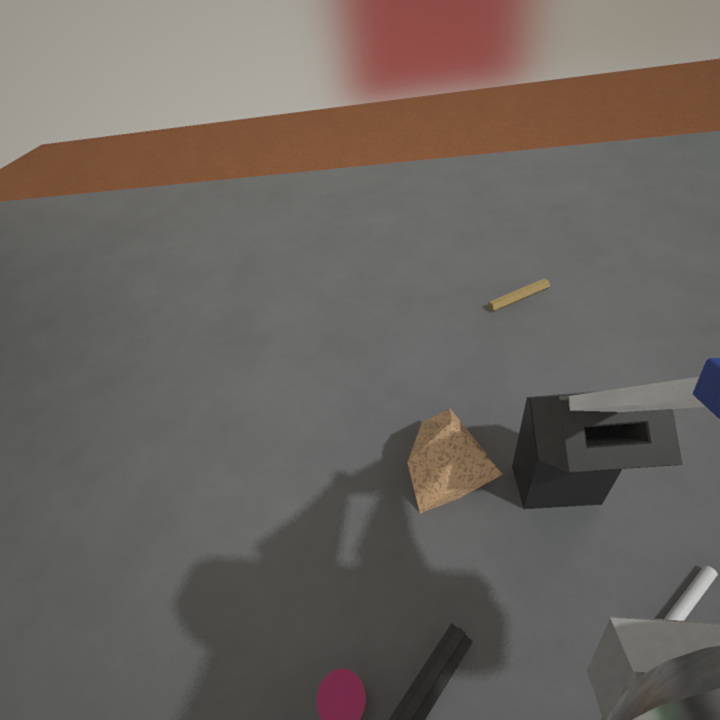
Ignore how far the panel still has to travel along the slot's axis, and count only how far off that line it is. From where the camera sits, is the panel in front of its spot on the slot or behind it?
in front
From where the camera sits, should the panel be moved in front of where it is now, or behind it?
behind
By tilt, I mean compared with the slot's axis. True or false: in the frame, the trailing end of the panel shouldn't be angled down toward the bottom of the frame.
False
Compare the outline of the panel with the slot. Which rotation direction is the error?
Clockwise
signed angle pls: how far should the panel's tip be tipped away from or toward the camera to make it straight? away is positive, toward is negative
+8°
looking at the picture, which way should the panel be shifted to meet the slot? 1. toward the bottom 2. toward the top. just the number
1
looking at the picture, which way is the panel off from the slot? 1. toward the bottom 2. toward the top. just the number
2
